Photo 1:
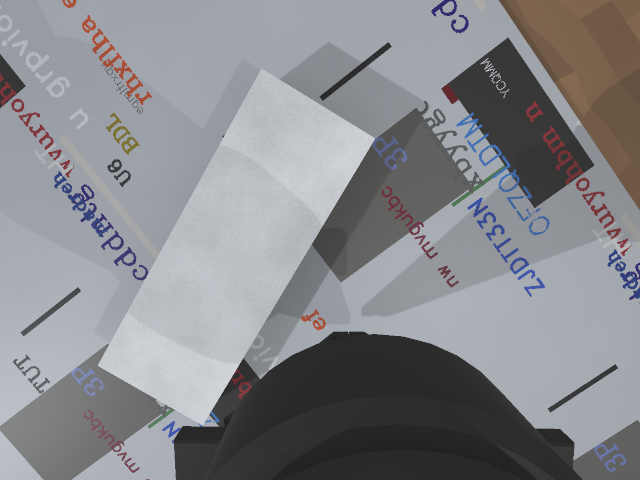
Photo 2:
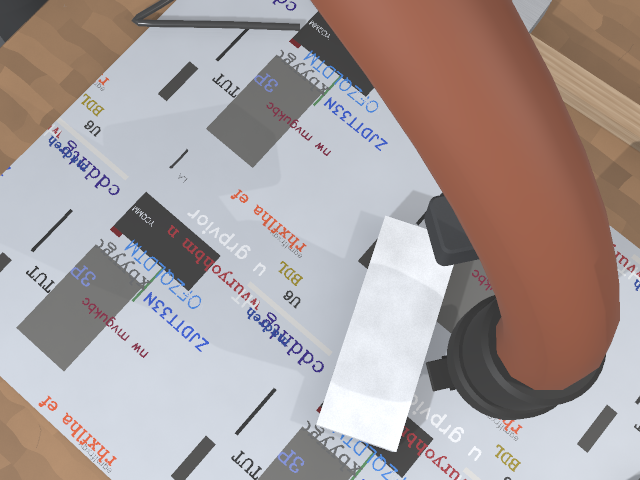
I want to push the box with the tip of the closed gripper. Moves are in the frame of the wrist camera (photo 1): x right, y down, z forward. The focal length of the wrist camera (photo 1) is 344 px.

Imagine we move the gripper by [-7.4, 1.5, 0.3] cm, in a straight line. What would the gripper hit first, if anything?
The box

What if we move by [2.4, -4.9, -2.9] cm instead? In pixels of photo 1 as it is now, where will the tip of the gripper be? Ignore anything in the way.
[412, 234]
